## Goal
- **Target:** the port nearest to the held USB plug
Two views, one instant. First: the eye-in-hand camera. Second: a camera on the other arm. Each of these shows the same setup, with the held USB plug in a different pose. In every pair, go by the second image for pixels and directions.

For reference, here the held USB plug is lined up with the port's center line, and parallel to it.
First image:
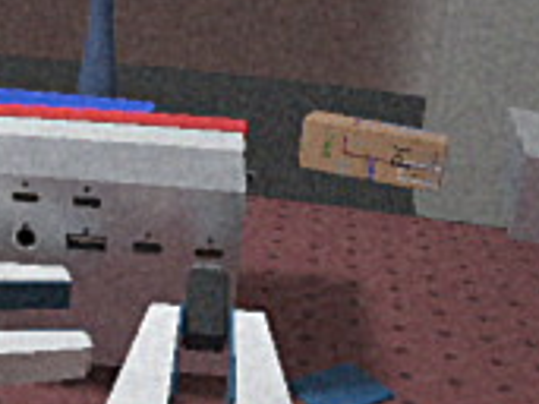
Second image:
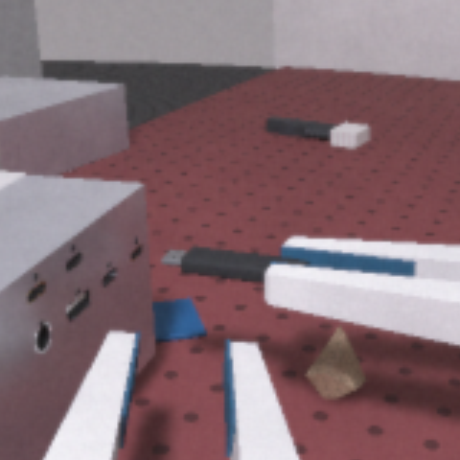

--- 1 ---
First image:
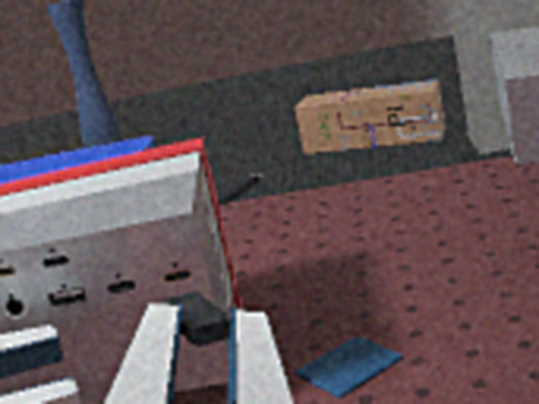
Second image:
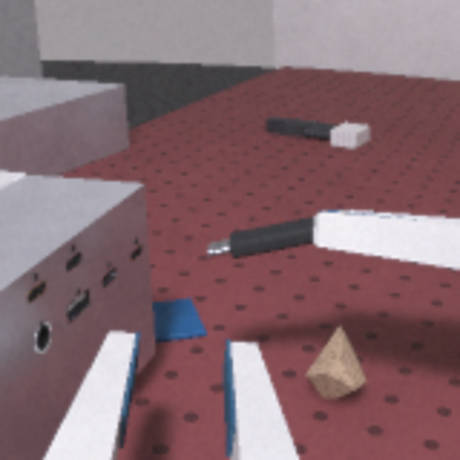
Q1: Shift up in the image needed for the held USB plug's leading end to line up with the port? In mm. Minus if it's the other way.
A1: -3.5
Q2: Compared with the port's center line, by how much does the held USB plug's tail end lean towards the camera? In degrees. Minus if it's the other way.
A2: -11
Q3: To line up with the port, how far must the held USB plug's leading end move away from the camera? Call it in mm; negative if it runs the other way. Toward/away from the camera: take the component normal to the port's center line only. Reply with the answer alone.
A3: -0.6
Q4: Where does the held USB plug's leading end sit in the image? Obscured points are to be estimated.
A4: (208, 250)
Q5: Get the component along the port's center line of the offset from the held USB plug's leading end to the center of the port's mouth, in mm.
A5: 23.8 mm

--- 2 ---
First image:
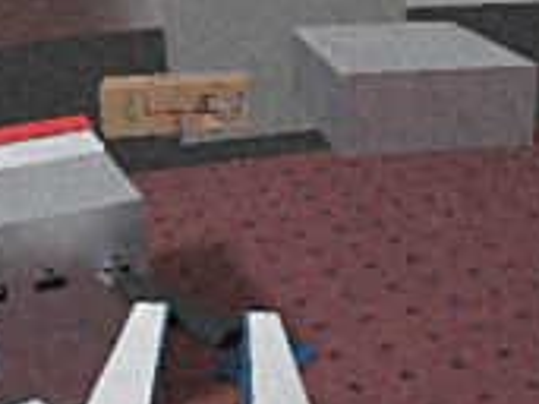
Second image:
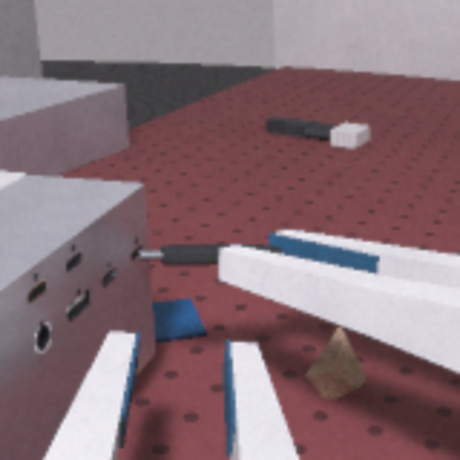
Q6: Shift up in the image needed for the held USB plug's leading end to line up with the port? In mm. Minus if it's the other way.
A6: 0.6
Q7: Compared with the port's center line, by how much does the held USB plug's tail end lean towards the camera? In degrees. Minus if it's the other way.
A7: -28
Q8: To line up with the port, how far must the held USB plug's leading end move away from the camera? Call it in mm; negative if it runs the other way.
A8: 3.1
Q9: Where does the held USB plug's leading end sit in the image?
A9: (139, 255)
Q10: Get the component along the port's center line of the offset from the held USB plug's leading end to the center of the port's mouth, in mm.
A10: 2.4 mm

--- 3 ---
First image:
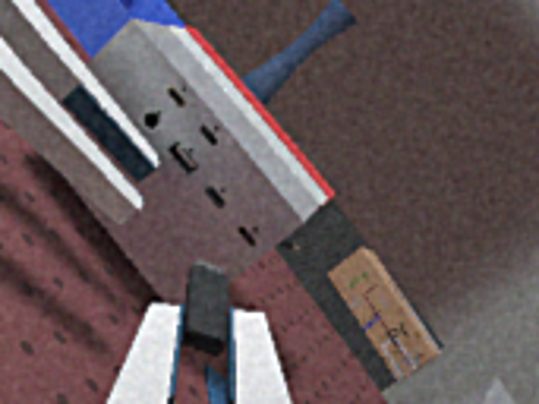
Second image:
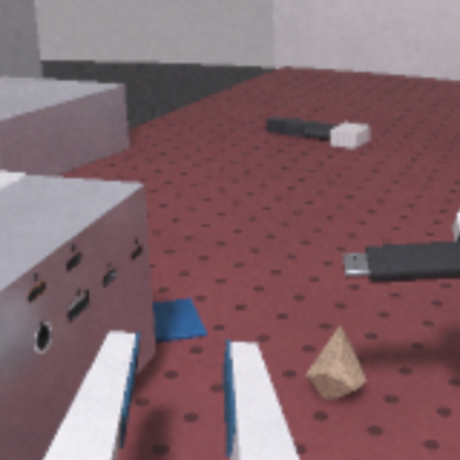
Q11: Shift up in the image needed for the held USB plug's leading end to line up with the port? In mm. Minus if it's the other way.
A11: -3.7
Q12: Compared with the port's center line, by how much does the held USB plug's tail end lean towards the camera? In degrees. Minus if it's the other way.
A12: -15
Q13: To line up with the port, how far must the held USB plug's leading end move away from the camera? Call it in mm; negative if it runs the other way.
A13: 1.9
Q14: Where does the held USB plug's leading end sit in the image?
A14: (344, 266)
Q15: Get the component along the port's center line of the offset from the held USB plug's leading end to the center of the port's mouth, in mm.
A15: 66.0 mm

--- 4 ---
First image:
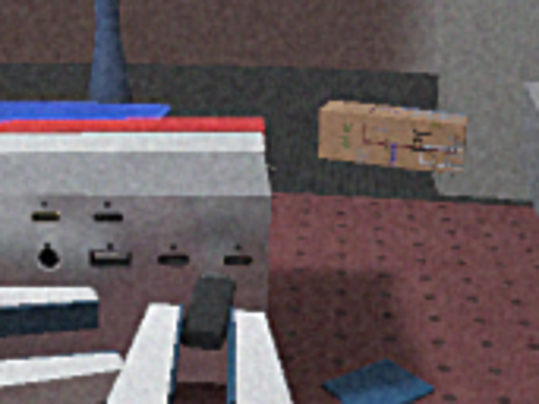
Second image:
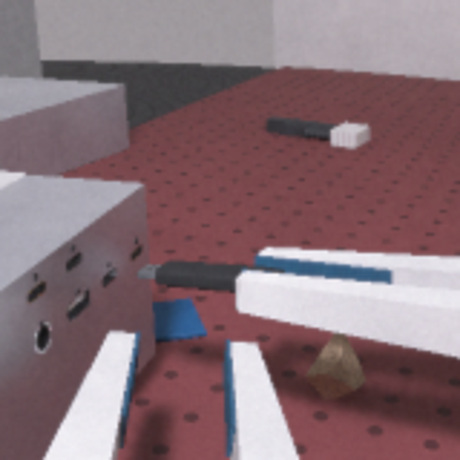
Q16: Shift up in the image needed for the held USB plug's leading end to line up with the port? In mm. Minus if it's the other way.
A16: 5.4
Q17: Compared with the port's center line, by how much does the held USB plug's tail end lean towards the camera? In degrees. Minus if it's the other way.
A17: 6
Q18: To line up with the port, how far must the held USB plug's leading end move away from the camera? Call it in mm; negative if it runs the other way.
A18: 3.6
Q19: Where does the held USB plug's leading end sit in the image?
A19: (143, 271)
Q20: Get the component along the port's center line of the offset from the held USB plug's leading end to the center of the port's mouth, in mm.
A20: 4.7 mm
